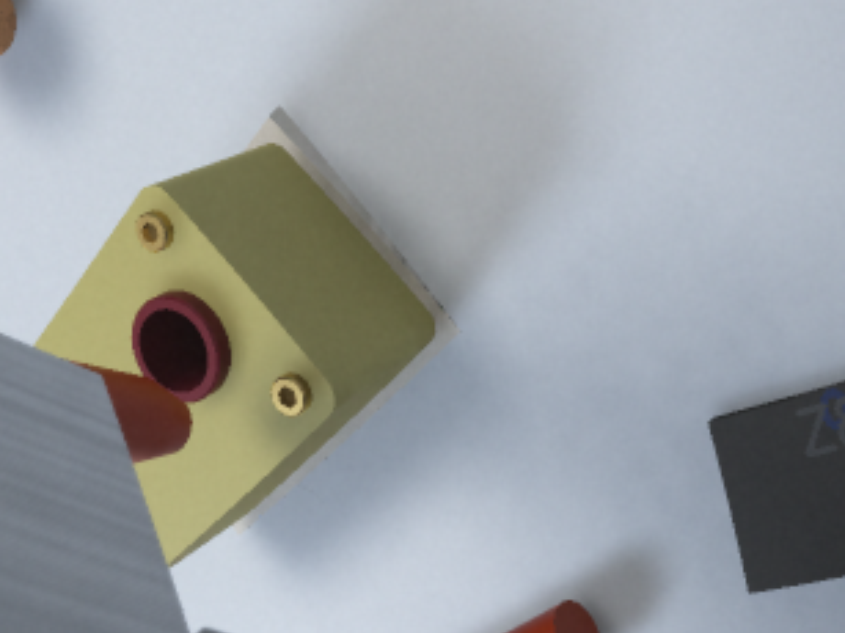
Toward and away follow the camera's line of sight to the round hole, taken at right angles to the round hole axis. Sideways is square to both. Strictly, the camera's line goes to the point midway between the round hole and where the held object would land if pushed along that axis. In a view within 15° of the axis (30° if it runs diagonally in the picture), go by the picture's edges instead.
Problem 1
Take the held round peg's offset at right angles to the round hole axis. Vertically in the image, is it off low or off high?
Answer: Low

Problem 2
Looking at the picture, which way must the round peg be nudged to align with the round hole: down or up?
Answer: Up

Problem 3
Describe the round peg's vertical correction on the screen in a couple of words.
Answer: Move it up

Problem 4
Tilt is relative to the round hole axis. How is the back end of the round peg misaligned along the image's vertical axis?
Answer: Tilted up

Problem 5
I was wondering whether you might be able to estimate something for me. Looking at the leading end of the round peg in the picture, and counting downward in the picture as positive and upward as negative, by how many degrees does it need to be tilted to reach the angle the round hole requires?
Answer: -27°

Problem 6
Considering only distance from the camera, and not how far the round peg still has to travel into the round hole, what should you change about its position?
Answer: Move it farther from the camera

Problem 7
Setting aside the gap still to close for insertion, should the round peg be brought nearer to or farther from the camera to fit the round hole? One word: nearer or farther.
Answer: farther
